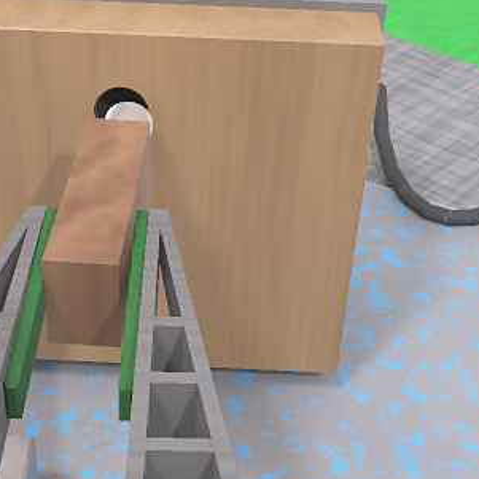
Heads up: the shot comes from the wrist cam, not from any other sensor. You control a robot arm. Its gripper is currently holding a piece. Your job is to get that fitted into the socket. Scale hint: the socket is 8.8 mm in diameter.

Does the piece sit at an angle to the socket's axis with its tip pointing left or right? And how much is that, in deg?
1.6° right

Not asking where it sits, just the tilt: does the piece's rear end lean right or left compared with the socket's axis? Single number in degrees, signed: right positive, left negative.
-1.6

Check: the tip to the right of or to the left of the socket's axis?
right

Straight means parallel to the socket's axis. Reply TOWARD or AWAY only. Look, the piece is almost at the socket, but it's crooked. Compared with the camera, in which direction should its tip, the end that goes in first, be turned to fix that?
AWAY

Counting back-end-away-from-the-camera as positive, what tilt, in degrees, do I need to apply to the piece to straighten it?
-2.3 degrees
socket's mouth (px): (121, 111)
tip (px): (129, 121)
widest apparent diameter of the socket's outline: 50 px
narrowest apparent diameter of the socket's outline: 44 px
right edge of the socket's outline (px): (146, 117)
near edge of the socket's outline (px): (125, 89)
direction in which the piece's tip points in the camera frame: [0.07, -0.58, 0.81]
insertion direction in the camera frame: [0.04, -0.56, 0.83]
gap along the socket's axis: 3.4 mm
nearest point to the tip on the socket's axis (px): (119, 121)
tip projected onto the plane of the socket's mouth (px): (131, 112)
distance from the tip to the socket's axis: 1.7 mm
